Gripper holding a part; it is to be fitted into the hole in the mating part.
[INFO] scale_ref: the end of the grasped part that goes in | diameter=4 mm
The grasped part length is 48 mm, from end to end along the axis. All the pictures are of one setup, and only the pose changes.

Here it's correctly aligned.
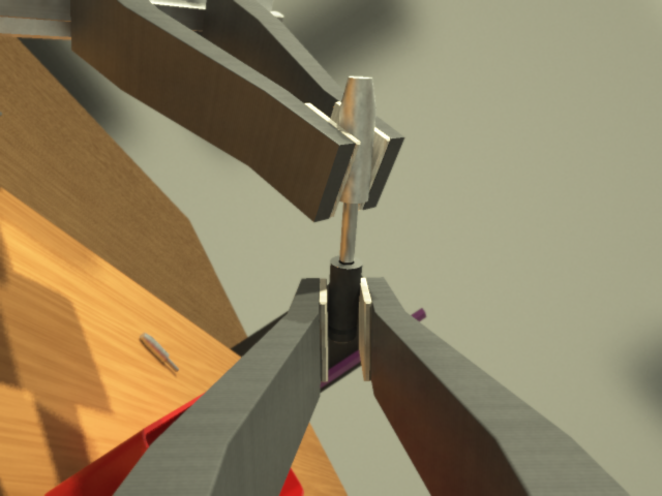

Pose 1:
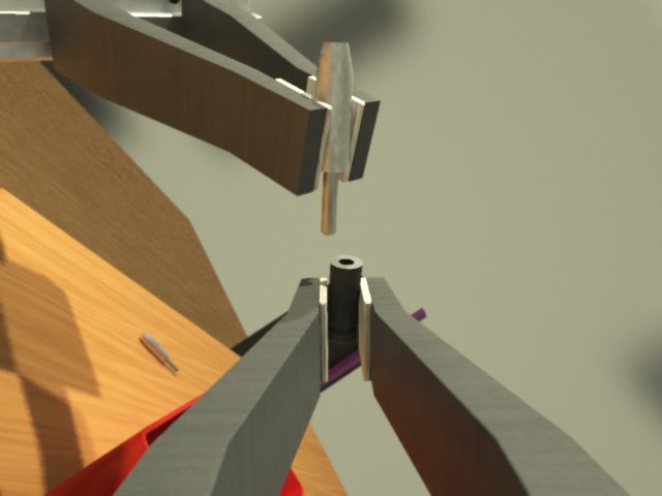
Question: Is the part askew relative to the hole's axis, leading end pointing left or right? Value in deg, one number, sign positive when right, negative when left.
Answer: 1

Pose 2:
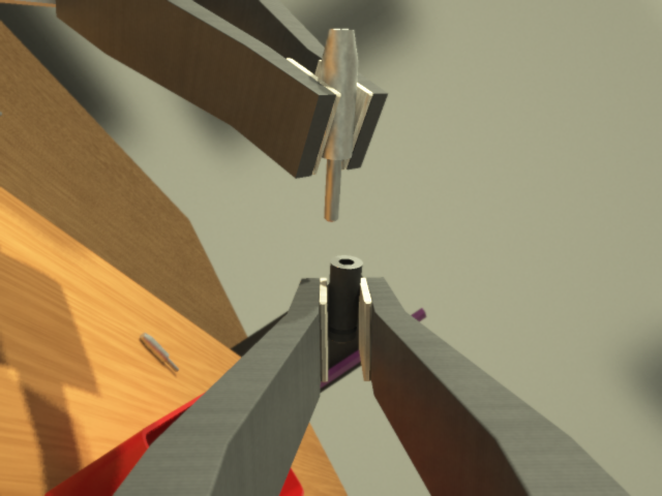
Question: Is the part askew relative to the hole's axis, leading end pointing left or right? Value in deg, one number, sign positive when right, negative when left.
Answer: 0

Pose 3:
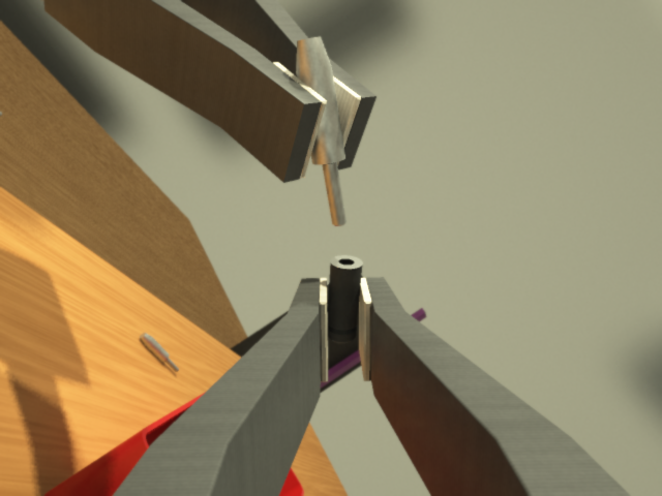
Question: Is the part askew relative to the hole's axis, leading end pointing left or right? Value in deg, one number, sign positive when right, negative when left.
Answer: 13

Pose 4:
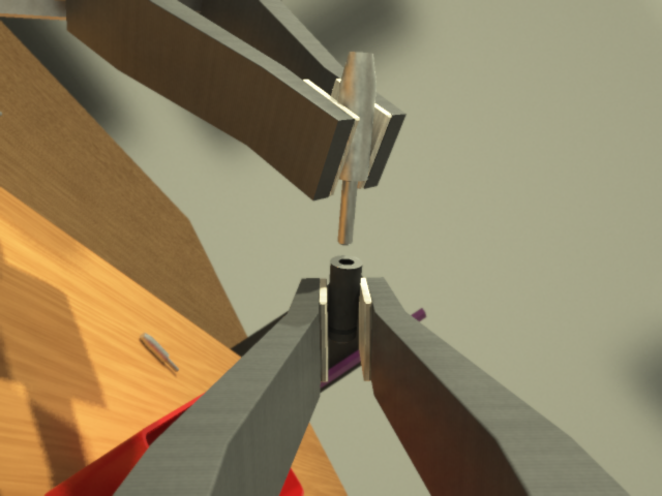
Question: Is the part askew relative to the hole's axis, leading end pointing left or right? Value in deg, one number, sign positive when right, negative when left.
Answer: -1

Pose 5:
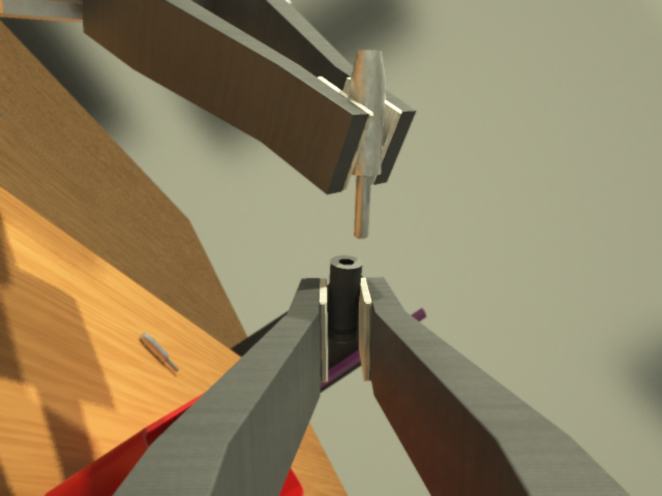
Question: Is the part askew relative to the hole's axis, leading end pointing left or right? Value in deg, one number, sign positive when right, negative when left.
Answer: 2

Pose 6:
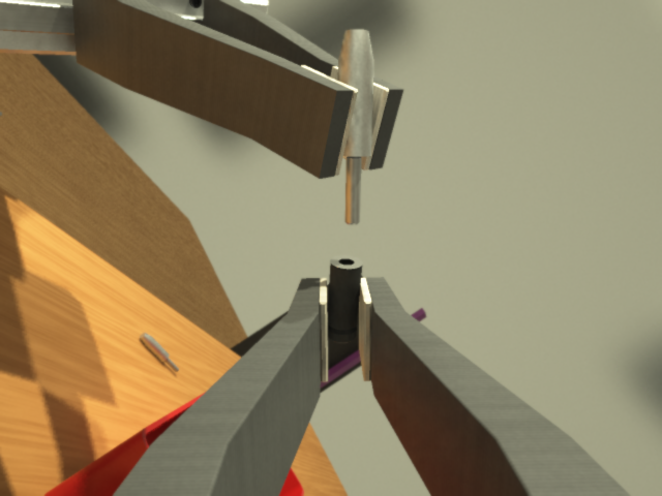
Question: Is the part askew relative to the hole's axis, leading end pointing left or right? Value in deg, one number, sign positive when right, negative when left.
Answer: 3

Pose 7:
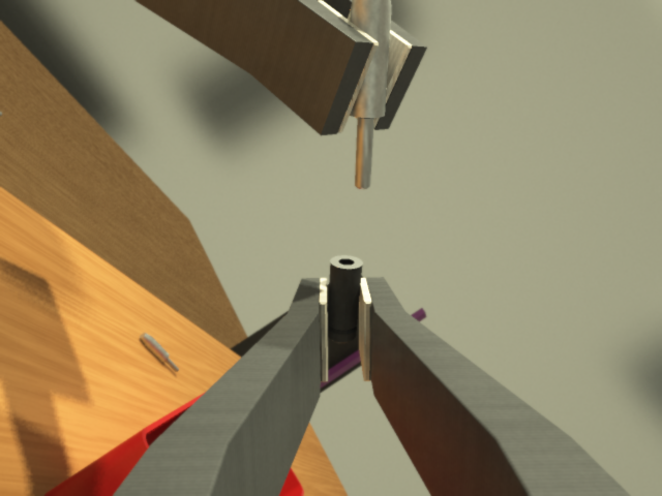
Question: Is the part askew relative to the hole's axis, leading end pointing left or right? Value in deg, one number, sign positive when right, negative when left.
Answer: 2
